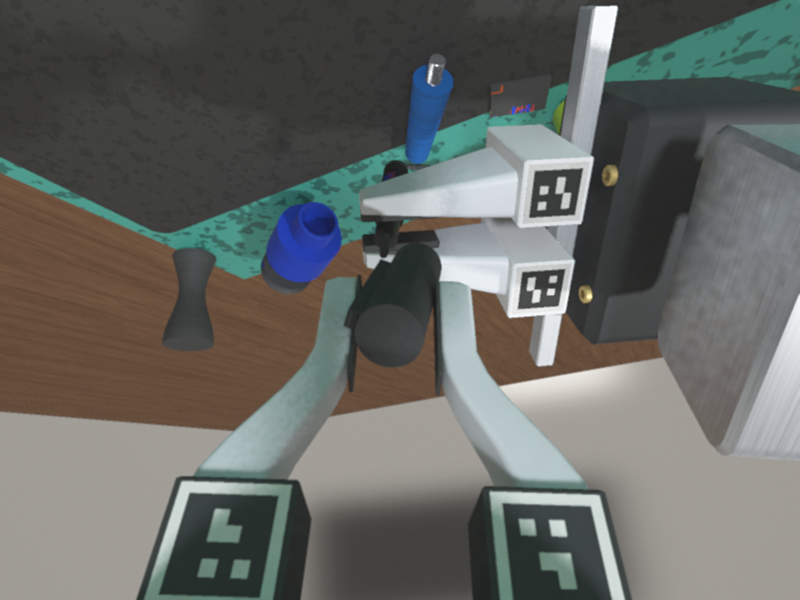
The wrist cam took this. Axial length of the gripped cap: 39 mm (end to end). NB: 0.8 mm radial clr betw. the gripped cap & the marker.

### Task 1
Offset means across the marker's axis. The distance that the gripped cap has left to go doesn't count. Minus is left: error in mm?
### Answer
9 mm
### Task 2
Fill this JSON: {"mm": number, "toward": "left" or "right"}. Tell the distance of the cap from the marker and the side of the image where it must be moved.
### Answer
{"mm": 9, "toward": "left"}
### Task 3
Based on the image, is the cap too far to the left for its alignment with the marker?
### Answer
No
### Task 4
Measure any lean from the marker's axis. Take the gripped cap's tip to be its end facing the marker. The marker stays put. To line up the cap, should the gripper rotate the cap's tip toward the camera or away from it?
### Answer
Rotate the tip 9° toward the camera.
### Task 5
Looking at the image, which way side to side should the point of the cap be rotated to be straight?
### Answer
Left
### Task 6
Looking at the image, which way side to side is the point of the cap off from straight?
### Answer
Right
